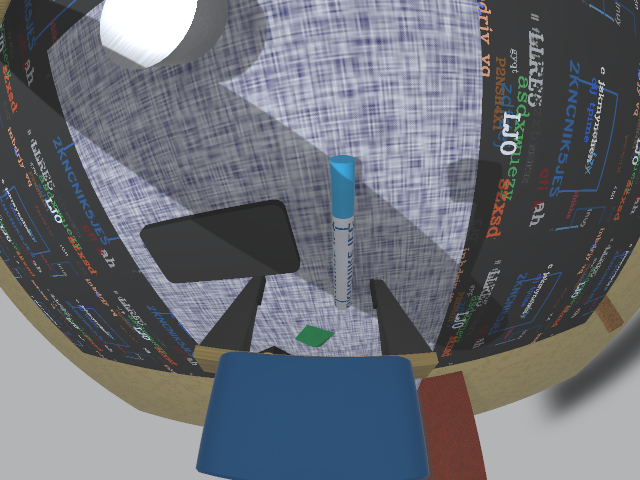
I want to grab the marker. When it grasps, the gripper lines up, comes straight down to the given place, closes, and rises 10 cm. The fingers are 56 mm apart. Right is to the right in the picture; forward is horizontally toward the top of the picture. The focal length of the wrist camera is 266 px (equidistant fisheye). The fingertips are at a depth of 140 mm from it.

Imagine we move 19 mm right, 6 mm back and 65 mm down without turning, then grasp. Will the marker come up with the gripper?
Yes.
